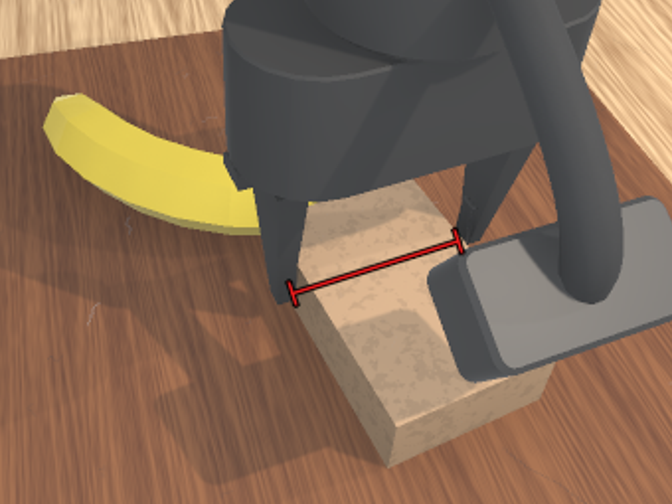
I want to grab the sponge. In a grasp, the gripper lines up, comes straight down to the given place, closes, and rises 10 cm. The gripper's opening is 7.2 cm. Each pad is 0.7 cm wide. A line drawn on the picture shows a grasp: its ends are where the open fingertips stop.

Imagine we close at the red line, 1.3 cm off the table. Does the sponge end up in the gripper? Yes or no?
Yes
